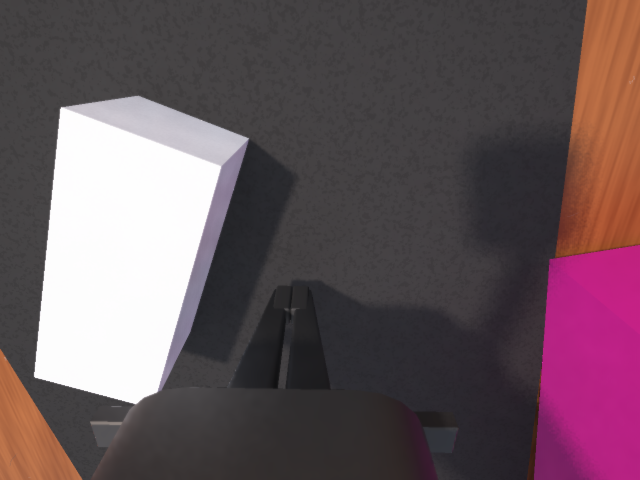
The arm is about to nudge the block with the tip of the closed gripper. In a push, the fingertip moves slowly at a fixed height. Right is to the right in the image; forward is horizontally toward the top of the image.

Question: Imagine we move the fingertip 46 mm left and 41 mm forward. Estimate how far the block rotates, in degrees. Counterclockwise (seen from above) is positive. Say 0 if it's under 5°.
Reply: 31
